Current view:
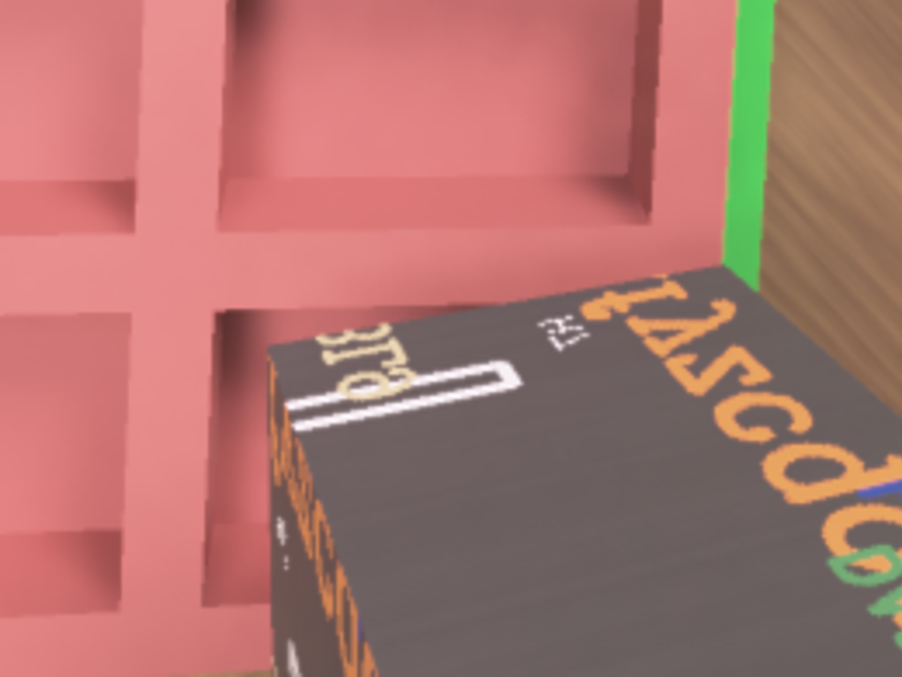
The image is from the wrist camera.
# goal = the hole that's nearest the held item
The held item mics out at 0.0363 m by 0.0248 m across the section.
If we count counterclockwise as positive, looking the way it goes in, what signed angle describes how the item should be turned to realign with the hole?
-3°
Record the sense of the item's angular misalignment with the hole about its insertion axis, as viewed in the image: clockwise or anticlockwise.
anticlockwise
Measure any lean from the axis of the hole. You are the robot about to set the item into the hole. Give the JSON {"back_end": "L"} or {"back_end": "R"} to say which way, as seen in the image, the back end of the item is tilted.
{"back_end": "R"}
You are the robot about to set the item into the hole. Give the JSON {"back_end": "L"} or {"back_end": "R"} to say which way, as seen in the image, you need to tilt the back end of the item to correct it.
{"back_end": "L"}
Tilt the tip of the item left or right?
Right
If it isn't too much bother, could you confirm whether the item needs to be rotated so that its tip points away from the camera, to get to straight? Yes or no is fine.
No
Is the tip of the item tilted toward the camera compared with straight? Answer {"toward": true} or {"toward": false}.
{"toward": false}
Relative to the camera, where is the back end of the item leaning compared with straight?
Toward the camera
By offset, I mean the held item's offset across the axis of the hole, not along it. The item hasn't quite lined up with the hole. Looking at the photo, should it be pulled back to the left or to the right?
It should be pulled back to the left.
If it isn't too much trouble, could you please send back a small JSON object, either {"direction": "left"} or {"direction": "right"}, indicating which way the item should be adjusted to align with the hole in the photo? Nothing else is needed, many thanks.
{"direction": "left"}
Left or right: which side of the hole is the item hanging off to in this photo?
right
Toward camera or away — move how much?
9.4 mm away from the camera.
